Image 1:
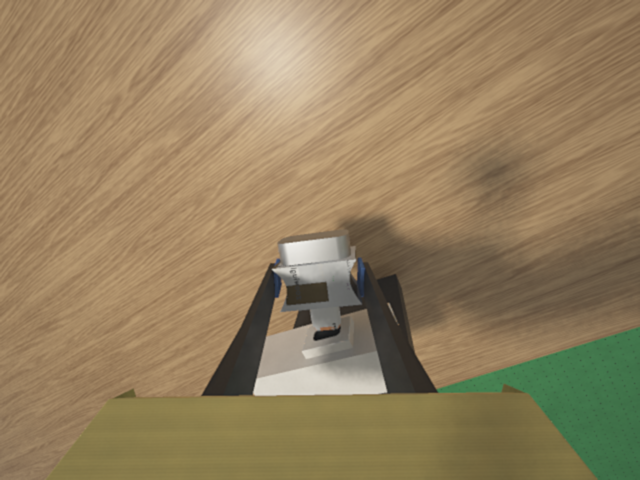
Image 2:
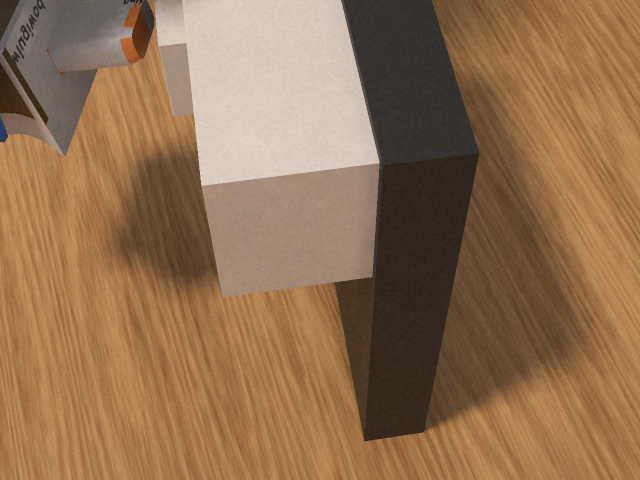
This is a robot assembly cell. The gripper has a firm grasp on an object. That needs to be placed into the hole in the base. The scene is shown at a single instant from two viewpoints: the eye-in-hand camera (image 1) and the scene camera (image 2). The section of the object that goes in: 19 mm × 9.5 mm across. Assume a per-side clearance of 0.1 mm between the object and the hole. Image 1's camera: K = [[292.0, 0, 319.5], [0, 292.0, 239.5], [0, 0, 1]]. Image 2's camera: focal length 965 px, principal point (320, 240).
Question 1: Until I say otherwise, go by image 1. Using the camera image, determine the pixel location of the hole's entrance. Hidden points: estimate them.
(326, 332)
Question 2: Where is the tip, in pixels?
(327, 326)
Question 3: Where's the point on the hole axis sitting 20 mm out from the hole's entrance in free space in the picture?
(314, 310)
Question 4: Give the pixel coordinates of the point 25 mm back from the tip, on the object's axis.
(322, 291)
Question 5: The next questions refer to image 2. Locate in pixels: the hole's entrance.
(161, 32)
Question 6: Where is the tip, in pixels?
(143, 29)
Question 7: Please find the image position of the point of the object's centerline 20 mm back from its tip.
(69, 36)
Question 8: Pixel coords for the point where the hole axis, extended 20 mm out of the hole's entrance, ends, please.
(78, 42)
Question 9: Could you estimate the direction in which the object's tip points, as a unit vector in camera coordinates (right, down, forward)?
[0.97, -0.05, -0.24]
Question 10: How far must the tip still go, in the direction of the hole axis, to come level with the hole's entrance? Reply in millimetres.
4.2 mm
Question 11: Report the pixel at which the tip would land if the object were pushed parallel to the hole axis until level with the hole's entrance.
(161, 27)
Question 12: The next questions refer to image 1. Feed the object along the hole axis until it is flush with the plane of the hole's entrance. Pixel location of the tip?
(330, 331)
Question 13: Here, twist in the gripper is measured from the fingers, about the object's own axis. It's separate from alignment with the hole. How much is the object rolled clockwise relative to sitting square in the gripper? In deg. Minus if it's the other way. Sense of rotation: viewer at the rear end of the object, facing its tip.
6.1
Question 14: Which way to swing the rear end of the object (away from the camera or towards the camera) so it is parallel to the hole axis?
Towards
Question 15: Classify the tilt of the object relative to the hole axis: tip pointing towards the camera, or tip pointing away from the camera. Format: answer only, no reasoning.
Towards
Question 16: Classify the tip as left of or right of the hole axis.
Right
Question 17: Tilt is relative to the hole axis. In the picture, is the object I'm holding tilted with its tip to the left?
Yes
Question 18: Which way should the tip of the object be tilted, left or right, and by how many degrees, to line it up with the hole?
Right, 17.9 degrees
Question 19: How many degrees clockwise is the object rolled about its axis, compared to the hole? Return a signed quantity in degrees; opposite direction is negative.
-5.4
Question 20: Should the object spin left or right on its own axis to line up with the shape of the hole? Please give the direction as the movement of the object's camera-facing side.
Left
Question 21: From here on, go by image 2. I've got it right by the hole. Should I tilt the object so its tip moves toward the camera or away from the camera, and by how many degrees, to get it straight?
Tip away from the camera, 18.6°
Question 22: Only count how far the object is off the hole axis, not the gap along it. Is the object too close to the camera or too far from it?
Too far
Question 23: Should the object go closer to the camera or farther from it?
Closer
